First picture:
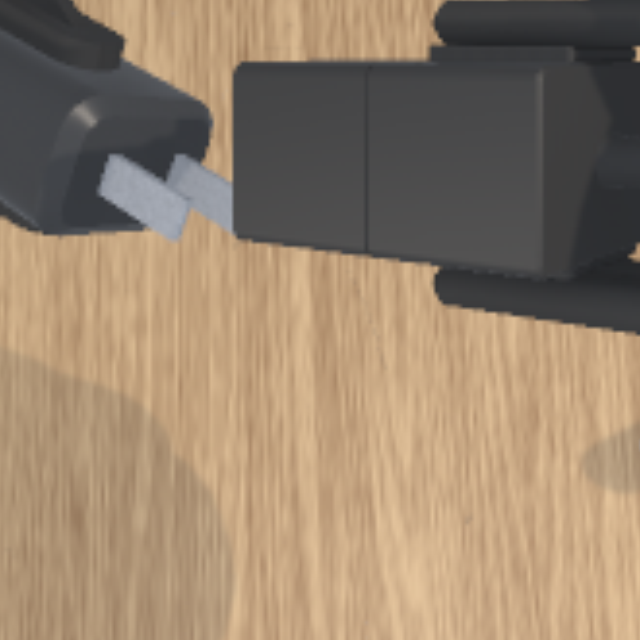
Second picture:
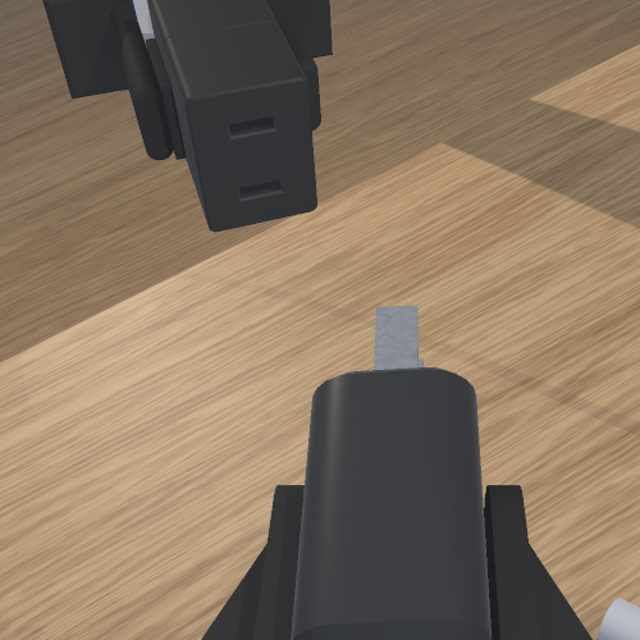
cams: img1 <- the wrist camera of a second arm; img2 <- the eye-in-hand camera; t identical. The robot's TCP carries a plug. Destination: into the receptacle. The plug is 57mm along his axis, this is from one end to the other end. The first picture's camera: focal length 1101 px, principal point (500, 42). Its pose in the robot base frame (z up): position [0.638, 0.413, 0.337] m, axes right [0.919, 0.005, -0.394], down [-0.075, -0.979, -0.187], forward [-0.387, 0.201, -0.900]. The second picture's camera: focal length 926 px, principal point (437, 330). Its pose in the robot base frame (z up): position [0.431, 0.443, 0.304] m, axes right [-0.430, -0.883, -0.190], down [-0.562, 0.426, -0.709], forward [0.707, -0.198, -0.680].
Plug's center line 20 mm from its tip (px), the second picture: (399, 438)
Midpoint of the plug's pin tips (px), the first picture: (216, 219)

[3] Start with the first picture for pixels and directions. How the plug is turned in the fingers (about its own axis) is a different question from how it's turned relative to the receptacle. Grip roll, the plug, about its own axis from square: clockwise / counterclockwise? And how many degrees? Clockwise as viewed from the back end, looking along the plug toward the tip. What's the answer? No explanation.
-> 6° counterclockwise
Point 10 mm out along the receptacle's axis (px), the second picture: (272, 197)
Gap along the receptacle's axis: 31.8 mm
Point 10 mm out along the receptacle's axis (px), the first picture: (253, 138)

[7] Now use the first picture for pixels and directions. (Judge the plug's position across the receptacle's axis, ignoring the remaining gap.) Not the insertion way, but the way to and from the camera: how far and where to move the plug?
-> 17.1 mm closer to the camera

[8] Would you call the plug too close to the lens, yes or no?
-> No

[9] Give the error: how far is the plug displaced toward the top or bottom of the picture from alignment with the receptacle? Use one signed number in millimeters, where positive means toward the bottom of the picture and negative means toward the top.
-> +11.1 mm

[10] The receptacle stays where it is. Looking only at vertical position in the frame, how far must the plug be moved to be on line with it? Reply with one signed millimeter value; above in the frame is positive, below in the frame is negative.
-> +11.1 mm
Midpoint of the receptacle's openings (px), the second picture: (256, 160)

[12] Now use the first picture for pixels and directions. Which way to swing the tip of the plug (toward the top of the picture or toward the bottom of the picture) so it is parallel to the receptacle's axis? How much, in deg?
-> 20° up
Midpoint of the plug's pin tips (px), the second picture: (400, 335)
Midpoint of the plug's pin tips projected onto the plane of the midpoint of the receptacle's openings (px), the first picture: (392, 240)
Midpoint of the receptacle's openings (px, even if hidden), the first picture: (315, 142)
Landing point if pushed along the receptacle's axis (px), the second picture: (341, 212)
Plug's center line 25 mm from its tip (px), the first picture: (108, 152)
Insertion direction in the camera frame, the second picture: [-0.36, -0.70, 0.62]

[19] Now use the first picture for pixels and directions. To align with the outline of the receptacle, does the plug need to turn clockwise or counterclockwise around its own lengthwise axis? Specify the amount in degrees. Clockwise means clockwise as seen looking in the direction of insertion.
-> 6° clockwise

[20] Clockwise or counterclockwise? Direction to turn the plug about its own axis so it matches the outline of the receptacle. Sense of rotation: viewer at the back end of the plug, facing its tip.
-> Clockwise
